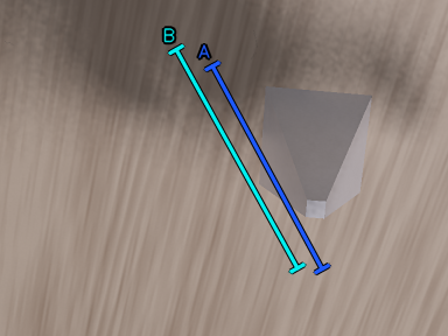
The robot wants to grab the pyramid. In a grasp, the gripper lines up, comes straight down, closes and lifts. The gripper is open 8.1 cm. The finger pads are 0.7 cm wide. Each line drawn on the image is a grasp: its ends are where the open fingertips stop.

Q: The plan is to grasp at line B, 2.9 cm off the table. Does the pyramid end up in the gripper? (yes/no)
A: no
